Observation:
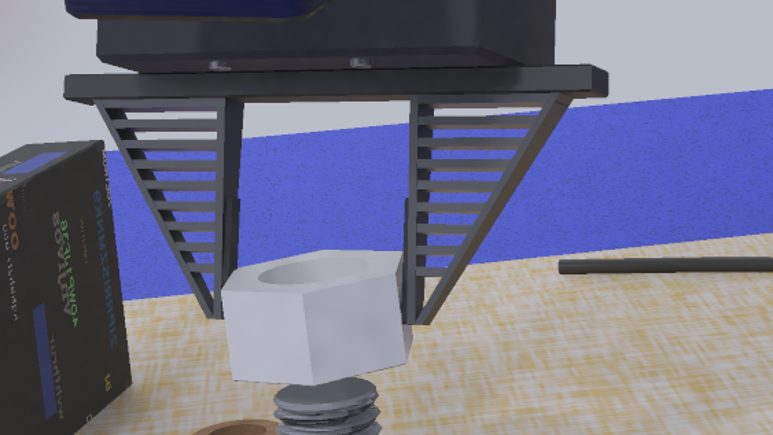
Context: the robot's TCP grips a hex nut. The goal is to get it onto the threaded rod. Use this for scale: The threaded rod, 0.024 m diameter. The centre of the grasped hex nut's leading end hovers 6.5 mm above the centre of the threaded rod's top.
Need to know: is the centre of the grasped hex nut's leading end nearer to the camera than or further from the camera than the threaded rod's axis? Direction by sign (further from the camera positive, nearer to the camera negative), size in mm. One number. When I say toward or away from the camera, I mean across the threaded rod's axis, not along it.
1.5
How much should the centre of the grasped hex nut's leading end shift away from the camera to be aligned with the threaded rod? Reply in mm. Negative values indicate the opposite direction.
-1.5
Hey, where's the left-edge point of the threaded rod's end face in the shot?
(276, 395)
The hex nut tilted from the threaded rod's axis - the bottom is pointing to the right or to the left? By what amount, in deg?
right, 1 degree
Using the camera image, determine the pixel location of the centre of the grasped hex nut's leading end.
(324, 359)
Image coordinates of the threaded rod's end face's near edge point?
(325, 403)
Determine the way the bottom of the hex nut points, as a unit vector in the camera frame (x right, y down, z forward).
[0.12, 0.98, 0.12]
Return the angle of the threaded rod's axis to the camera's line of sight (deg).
75 degrees
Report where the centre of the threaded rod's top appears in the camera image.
(324, 390)
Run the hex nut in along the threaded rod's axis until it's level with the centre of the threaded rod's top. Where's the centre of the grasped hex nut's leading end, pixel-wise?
(327, 388)
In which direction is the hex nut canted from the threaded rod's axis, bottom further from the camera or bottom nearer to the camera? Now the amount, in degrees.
nearer, 1 degree
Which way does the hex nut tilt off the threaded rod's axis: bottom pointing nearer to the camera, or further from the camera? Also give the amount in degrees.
nearer, 1 degree
